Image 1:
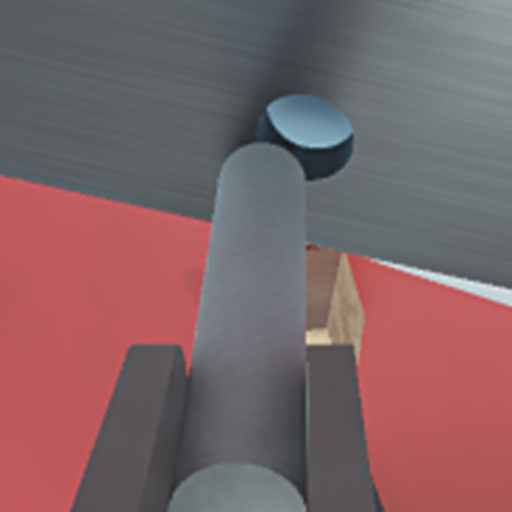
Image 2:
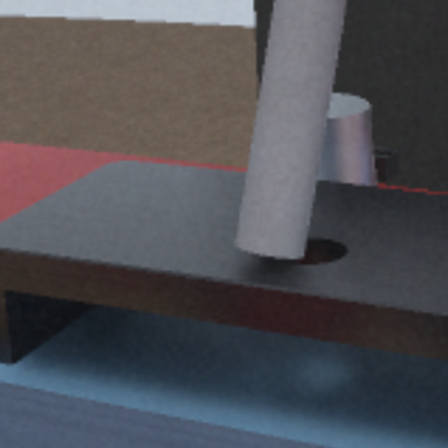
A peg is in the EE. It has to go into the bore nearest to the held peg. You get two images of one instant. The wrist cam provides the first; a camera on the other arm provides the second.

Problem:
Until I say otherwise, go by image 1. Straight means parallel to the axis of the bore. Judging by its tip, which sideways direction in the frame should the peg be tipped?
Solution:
Right
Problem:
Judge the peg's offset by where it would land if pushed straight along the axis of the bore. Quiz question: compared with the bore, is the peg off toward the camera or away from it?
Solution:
Away from it
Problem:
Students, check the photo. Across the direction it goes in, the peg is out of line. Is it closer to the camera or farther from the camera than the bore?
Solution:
Farther
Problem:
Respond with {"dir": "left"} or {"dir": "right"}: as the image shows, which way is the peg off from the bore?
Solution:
{"dir": "left"}
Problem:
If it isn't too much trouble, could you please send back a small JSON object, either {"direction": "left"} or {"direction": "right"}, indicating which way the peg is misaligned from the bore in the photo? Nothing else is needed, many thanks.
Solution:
{"direction": "left"}
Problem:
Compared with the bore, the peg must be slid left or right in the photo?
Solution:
Right
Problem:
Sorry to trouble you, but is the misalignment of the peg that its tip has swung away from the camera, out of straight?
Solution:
Yes
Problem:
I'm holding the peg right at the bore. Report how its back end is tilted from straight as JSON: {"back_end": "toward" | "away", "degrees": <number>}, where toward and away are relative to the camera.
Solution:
{"back_end": "toward", "degrees": 14}
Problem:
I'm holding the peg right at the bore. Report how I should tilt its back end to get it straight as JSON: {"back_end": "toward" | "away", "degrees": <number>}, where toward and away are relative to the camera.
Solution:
{"back_end": "away", "degrees": 14}
